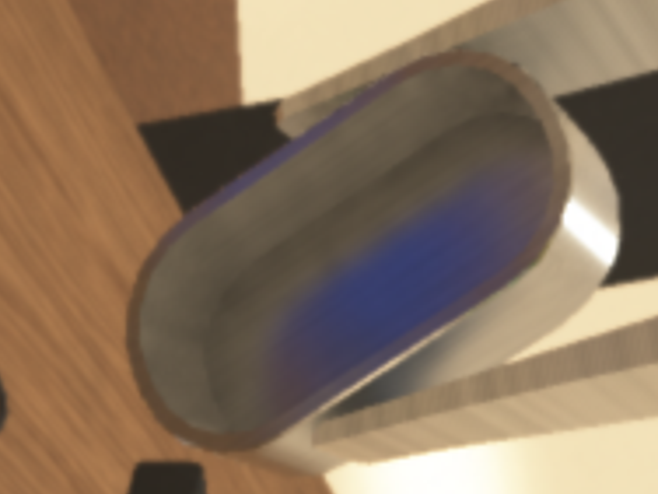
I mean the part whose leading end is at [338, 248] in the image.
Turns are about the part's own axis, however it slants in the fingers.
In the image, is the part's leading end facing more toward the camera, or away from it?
toward
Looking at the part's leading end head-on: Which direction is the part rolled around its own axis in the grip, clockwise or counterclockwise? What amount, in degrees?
counterclockwise, 18°
